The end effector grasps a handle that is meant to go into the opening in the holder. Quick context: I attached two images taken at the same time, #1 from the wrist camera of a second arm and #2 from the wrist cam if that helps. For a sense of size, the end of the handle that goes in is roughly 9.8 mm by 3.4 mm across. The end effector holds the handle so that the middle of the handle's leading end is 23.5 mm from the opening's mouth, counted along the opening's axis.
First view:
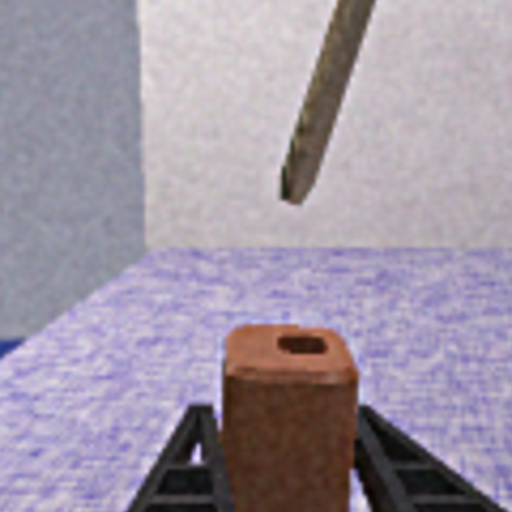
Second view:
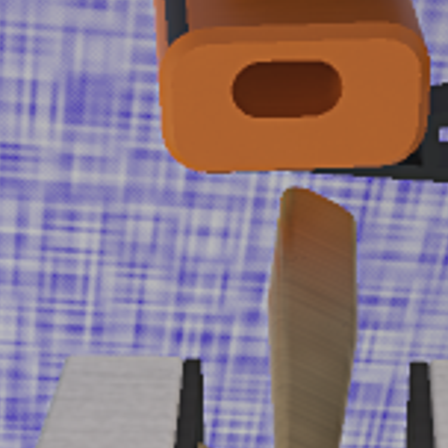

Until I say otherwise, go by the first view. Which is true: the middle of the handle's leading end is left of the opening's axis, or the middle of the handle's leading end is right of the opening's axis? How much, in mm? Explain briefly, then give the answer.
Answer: Leading end at (289, 203), opening at (302, 344)
Gap along the axis ≈ 23.5 mm
Pushed straight in, it lands at (282, 346)
Its miss has a component of 19.7 px left
Scale that way ≈ 6.04 px/mm
Offset = 19.7 / 6.04 = 3.3 mm
=> Left, 3.3 mm
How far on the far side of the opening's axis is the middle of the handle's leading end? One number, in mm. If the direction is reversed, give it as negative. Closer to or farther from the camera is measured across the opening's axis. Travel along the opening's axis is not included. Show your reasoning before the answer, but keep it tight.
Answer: The first view: leading end at (289, 203), opening at (302, 344)
The second view: leading end at (318, 203), opening at (287, 89)
Let g be the gap along the axis, d the offset away from the first view's camera, and s the offset to the right in the first view
s ≈ -3.3 mm
In the first view it looks 22.5 mm out along the axis: 0.98 g + 0.22 d = 22.5
In the second view it looks 1.3 mm across the axis (right is positive): -0.97 d + 0.23 s = 1.3
Solving: g = 23.4 mm, d = -2.1 mm
=> -2.1
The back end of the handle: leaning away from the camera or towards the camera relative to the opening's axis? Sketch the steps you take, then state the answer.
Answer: If it were straight, the handle would be seen about 84° from end-on
It's seen about 92° from end-on
Its back end leans 92 - 84 = 8° away from the camera, so its leading end points towards the camera
=> Away
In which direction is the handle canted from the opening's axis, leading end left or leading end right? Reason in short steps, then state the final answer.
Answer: Leading end at (289, 203)
30 mm back along its center line: (352, 14)
If it were straight, that would be at (300, 3)
The difference has a component of 52.5 px right
At about 6.59 px/mm, that's 52.5 / 6.59 = 8.0 mm
Its back end leans asin(8.0 / 30) = 15° that way, so its leading end points left
=> Left
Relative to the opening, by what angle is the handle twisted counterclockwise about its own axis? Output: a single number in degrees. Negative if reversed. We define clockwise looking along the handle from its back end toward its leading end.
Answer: -26
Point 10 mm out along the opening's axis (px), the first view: (305, 285)
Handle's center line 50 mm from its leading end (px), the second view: (311, 337)
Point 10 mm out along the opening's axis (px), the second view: (293, 125)
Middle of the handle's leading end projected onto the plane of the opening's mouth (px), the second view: (301, 112)
